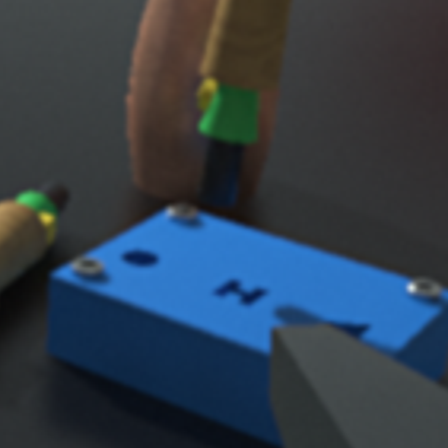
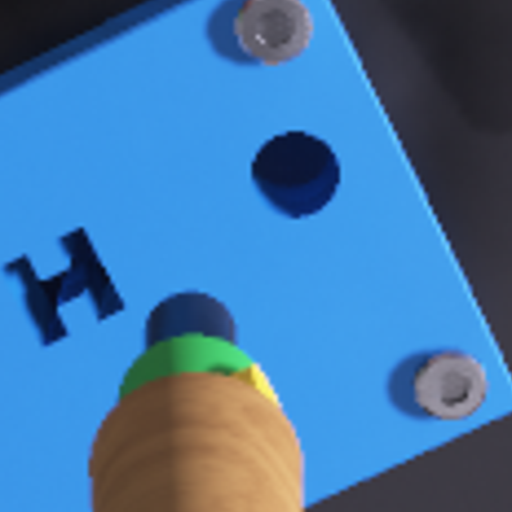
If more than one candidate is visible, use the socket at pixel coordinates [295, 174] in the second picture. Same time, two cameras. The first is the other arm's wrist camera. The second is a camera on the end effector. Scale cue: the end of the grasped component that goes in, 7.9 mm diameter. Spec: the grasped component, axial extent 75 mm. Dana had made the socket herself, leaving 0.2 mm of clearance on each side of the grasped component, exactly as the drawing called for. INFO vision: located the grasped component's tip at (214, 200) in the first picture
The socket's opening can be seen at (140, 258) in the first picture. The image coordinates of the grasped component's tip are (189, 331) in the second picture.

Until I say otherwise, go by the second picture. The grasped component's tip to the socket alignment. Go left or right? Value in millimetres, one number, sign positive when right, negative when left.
10
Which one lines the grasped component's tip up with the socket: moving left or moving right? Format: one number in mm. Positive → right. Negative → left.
10
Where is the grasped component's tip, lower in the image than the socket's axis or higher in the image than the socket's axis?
Lower
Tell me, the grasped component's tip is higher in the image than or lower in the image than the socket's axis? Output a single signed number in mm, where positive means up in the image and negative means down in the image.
-11
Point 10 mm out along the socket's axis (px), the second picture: (299, 196)
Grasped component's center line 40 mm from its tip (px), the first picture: (254, 9)
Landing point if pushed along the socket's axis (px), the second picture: (191, 287)
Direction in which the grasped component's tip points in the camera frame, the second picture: [-0.03, -0.47, 0.88]
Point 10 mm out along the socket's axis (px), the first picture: (144, 214)
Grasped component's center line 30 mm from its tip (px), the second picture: (196, 495)
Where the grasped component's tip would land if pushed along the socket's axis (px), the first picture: (207, 268)
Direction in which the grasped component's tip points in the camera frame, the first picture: [-0.16, 0.94, 0.30]
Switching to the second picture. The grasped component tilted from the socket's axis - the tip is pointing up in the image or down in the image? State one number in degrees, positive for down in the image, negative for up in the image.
-7.8
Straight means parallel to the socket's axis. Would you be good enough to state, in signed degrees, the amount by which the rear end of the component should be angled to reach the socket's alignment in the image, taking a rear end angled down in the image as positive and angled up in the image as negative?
-7.8°
